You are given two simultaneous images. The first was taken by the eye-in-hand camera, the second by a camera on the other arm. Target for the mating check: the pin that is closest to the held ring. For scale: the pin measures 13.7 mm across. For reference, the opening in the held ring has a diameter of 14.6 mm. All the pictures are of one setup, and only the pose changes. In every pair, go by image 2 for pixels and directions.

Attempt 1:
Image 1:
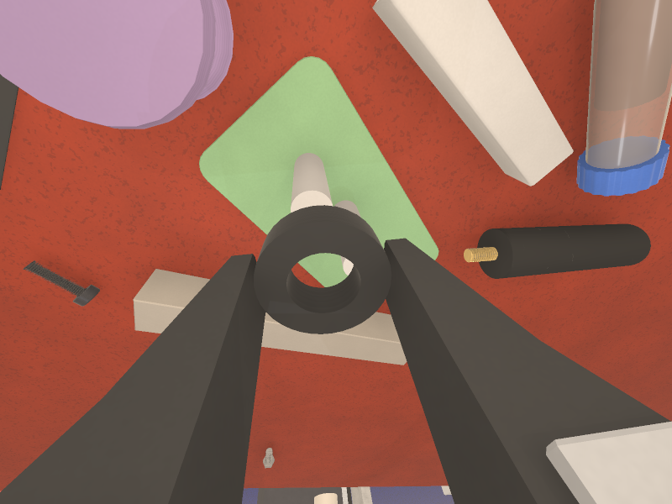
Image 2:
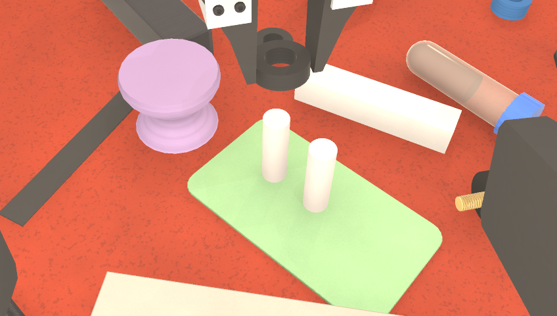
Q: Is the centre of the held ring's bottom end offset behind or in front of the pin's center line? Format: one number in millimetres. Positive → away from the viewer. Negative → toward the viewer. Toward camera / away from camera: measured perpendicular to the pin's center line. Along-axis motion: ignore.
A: +1.7

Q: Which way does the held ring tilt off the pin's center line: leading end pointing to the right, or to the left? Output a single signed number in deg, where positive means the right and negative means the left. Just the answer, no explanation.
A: +2.6

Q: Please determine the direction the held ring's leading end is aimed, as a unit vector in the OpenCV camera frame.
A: [0.01, 0.69, 0.72]

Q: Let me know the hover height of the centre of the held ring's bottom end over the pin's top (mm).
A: 29.0 mm

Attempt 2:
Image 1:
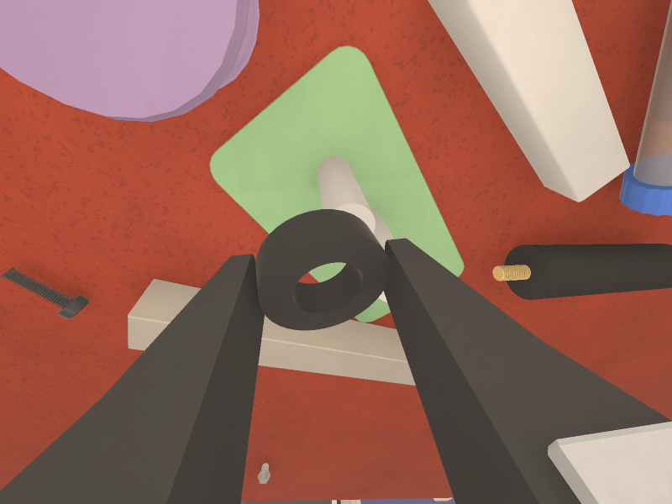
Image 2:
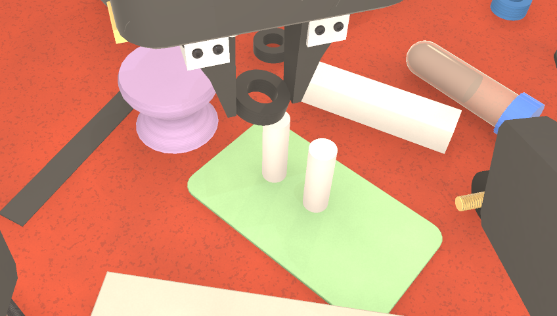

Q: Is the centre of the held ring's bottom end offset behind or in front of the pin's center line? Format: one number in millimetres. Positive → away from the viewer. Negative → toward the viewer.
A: -2.9

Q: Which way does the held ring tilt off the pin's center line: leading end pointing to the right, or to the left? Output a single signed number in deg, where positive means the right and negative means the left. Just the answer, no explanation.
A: -12.4

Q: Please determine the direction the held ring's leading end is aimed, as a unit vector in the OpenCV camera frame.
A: [-0.24, 0.57, 0.79]

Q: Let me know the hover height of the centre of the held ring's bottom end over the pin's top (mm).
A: 13.5 mm
